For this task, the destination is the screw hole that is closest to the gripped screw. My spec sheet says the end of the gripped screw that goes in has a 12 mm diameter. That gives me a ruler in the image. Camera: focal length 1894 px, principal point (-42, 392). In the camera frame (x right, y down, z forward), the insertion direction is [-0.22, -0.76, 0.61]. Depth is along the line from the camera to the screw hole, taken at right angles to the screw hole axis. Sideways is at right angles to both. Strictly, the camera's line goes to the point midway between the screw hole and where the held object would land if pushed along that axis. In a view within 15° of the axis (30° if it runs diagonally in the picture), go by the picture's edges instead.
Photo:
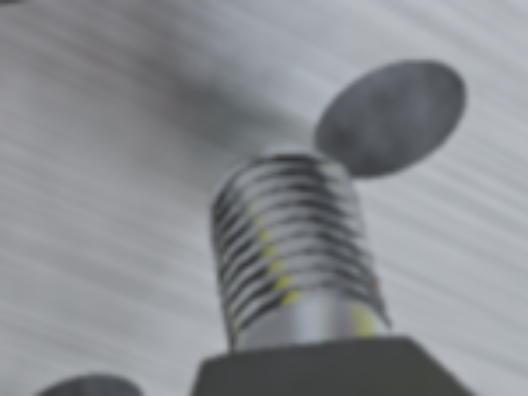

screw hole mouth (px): (390, 121)
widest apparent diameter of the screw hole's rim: 167 px
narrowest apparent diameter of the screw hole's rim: 104 px
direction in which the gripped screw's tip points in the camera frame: [0.00, -0.68, 0.73]
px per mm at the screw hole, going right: 13.0
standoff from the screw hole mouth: 4.2 mm
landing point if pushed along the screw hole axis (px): (263, 166)
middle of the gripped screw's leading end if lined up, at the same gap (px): (409, 157)
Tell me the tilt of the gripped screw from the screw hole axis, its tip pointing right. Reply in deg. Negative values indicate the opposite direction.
+7.6
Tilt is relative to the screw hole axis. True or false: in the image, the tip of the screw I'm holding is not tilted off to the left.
True
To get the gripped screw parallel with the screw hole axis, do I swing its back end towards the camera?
no
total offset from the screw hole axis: 10.5 mm
